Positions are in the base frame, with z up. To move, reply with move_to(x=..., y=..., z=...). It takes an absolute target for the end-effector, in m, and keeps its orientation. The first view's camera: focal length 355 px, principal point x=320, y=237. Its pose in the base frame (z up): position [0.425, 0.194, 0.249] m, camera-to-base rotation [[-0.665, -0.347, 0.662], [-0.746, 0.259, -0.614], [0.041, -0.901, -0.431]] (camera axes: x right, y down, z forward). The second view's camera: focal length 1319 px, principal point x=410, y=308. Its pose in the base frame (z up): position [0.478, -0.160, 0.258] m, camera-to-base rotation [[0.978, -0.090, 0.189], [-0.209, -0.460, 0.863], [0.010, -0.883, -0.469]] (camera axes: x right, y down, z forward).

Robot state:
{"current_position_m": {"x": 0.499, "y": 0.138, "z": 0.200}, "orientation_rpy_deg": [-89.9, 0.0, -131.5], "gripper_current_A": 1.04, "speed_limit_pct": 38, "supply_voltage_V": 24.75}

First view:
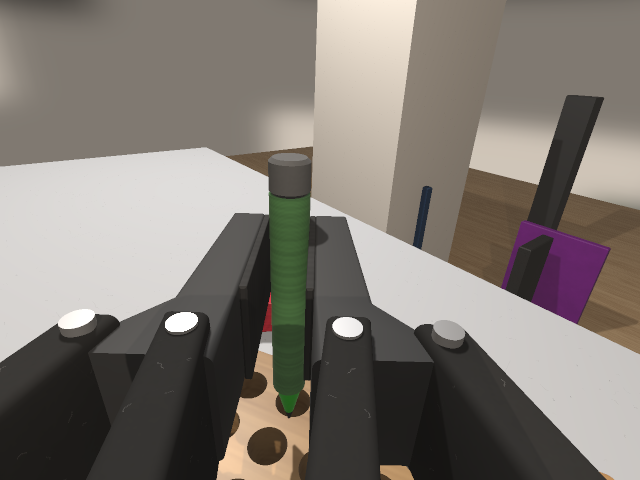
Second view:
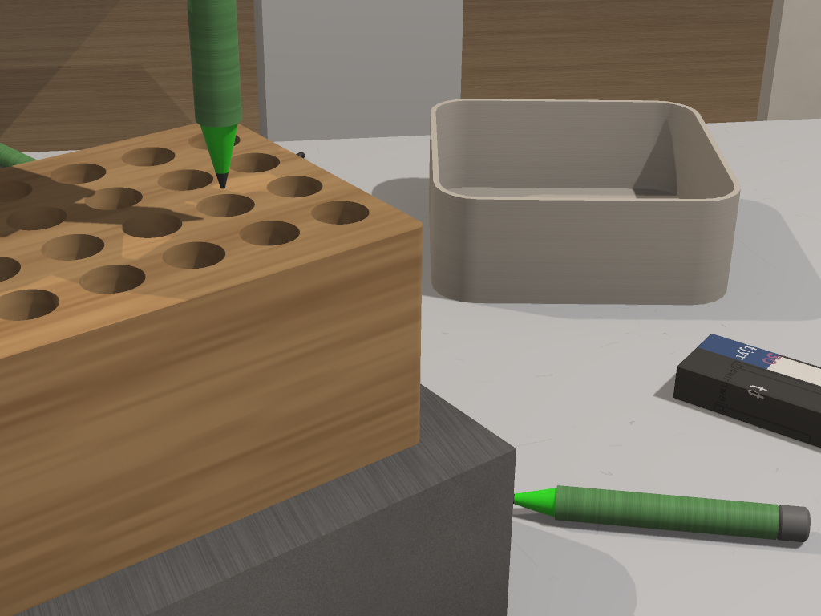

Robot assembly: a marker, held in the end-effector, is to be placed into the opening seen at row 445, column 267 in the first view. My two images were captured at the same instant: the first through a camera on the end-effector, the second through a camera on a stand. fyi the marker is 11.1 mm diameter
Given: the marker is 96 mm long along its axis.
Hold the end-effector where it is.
move_to(x=0.499, y=0.138, z=0.200)
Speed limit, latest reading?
38%
